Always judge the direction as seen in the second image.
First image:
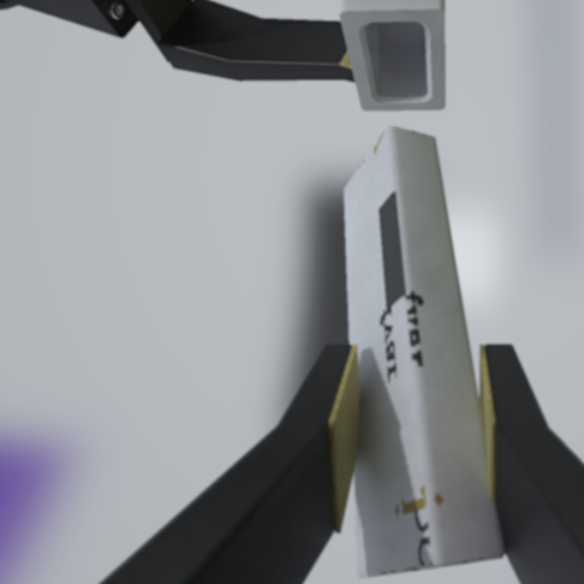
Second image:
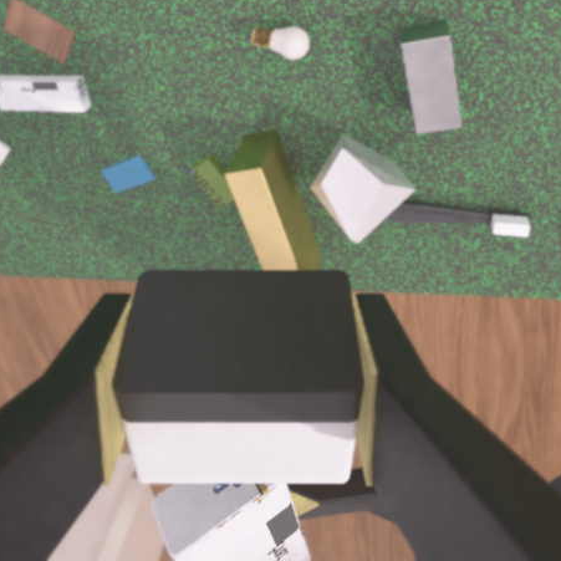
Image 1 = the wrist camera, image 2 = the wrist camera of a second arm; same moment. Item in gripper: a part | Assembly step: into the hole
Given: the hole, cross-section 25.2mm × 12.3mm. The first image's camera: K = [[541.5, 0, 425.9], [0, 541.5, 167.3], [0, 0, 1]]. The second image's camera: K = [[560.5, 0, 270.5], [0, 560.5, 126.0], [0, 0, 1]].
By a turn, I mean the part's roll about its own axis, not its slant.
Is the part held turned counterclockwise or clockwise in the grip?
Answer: Counterclockwise
